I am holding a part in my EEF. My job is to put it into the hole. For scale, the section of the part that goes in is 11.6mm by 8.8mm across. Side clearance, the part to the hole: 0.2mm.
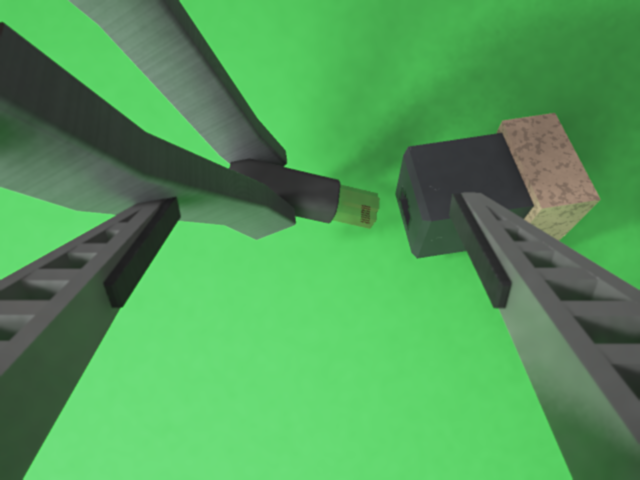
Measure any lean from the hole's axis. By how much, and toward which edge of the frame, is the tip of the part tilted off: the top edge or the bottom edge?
21° toward the bottom edge

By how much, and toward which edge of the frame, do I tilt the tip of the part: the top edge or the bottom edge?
21° toward the top edge

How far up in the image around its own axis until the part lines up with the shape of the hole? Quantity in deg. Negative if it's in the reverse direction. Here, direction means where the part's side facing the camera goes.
0

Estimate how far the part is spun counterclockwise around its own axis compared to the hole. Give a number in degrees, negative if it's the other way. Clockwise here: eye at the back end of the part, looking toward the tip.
0

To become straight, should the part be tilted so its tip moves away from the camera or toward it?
It should be tilted so its tip moves toward the camera.

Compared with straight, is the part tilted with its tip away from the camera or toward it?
It's tilted with its tip away from the camera.

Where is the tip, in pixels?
(374, 211)

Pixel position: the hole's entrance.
(405, 208)

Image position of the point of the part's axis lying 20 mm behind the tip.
(321, 199)

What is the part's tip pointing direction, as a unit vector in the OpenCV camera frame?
[0.96, 0.20, 0.17]

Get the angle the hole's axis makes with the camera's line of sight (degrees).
77

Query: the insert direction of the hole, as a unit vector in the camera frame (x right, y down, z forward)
[0.99, -0.15, 0.03]

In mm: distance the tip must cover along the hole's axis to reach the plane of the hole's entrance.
11.3 mm

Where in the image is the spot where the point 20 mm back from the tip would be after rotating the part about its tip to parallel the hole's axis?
(320, 219)

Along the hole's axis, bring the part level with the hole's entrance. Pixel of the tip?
(404, 206)
